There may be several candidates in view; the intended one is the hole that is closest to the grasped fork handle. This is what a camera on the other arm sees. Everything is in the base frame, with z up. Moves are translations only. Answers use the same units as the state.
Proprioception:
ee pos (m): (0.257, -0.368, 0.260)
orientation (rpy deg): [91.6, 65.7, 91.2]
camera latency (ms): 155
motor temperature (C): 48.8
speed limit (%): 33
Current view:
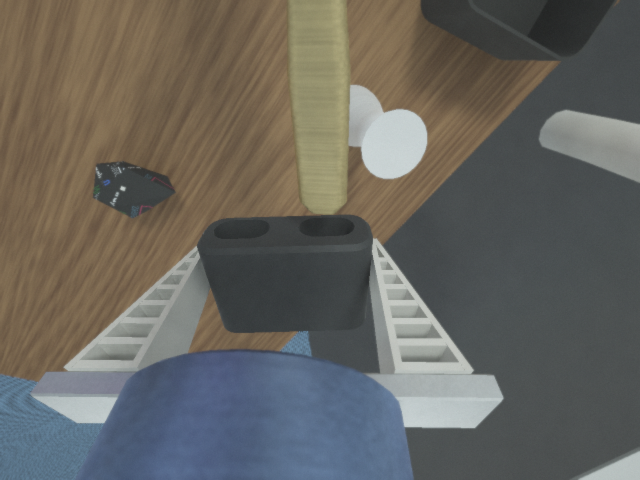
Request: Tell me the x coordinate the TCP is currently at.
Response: 0.257 m
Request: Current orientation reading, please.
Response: [91.6, 65.7, 91.2]
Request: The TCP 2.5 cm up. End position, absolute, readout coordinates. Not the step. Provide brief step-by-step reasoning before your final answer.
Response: Now at (0.257, -0.368, 0.260)
Move by (0.000, 0.000, 0.025)
x: 0.257 + 0.000 = 0.257
y: -0.368 + 0.000 = -0.368
z: 0.260 + 0.025 = 0.285
Answer: (0.257, -0.368, 0.285)
